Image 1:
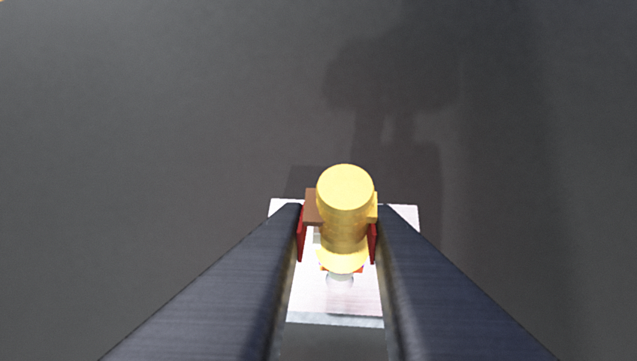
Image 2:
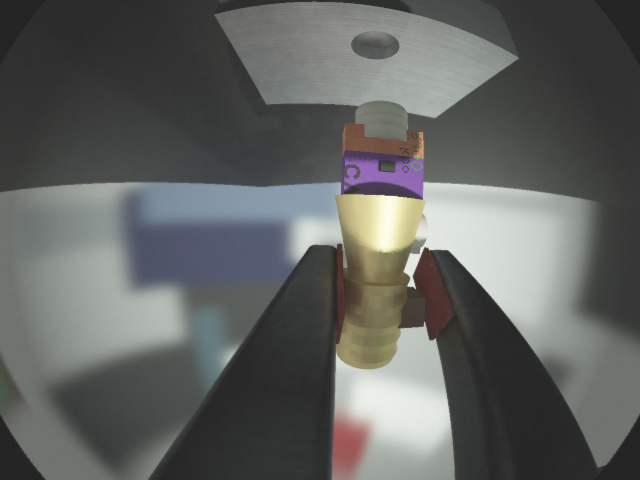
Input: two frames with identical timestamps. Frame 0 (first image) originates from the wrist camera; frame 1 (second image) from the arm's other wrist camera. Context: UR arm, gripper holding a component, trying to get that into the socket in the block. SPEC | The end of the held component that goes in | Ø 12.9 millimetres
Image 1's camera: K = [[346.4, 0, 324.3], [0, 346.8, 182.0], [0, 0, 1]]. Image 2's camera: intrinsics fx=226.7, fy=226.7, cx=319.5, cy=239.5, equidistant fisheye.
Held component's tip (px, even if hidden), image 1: [340, 268]
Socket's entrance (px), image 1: [339, 279]
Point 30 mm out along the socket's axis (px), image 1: [340, 255]
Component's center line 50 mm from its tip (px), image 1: [343, 210]
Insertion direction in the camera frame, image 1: [0.02, 0.58, 0.81]
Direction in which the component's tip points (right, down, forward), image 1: [0.02, 0.58, 0.81]
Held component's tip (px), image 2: [381, 111]
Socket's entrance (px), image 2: [375, 46]
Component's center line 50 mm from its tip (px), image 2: [371, 308]
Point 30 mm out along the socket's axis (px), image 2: [378, 131]
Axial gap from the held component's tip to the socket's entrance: 26 mm
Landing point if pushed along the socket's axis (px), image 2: [377, 37]
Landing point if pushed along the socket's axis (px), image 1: [339, 287]

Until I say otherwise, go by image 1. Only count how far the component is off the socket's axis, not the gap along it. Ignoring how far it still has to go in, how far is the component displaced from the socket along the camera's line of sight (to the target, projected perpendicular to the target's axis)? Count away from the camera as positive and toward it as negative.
-4 mm

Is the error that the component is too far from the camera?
No

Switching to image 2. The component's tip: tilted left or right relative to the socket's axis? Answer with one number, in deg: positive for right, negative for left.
0.0
